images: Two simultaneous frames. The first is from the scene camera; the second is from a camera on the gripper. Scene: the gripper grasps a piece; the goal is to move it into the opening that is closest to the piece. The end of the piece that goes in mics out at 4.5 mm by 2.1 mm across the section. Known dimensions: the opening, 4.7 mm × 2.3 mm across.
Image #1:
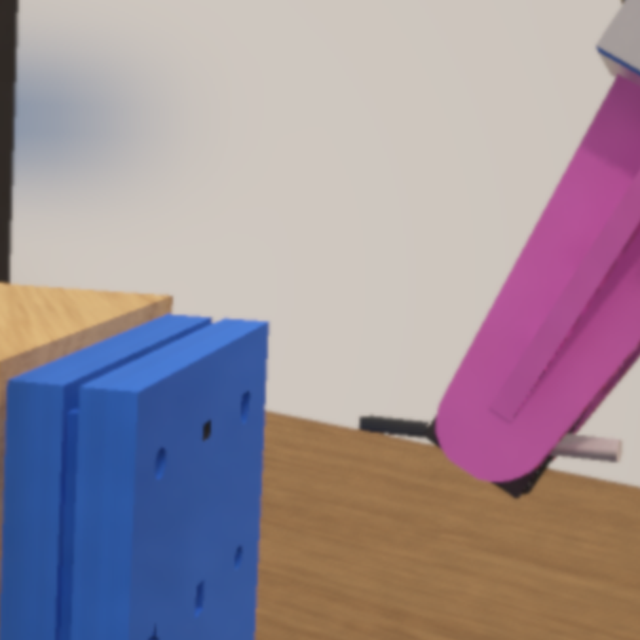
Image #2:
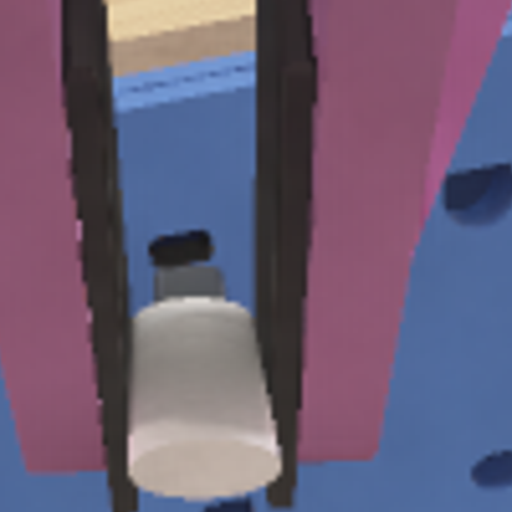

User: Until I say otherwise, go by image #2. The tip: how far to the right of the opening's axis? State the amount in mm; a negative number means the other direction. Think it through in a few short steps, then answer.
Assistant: Tip at (189, 280), opening at (181, 249)
Gap along the axis ≈ 20.4 mm
Pushed straight in, it lands at (163, 209)
Its miss has a component of 16.6 px to the left
Scale that way ≈ 13.3 px/mm
Offset = 16.6 / 13.3 = 1.2 mm
Answer: -1.2

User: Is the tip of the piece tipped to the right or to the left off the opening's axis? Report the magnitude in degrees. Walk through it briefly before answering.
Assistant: Tip at (189, 280)
30 mm back along its center line: (204, 457)
If it were straight, that would be at (248, 446)
The difference has a component of 44.5 px to the left
At about 21.34 px/mm, that's 44.5 / 21.34 = 2.1 mm
Its rear end leans asin(2.1 / 30) = 4° that way, so its tip points to the right
Answer: right, 4°

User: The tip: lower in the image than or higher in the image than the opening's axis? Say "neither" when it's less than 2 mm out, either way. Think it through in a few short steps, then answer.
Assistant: Tip at (189, 280), opening at (181, 249)
Gap along the axis ≈ 20.4 mm
Pushed straight in, it lands at (163, 209)
Its miss has a component of 40.5 px toward the top of the picture
Scale that way ≈ 13.81 px/mm
Offset = 40.5 / 13.81 = 2.9 mm
Answer: higher

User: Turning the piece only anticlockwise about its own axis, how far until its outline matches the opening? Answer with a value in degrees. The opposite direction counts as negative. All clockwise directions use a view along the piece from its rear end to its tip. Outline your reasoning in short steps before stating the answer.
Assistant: Across its tip, its midline runs from (160, 281) to (217, 279)
Matched to the opening, that would run from (161, 285) to (217, 275)
So it's rolled about 8° clockwise
Answer: 8

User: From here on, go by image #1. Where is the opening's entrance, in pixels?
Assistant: (206, 430)

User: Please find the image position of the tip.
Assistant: (361, 422)

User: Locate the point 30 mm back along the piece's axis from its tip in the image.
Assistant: (607, 449)

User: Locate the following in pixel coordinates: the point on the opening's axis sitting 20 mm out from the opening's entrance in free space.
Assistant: (358, 445)

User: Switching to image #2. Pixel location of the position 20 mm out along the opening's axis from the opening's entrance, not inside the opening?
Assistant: (208, 324)

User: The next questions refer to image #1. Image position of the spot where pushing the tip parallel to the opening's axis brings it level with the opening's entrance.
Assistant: (206, 408)

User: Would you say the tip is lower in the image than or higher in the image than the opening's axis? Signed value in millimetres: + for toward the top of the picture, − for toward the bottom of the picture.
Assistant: 2.9
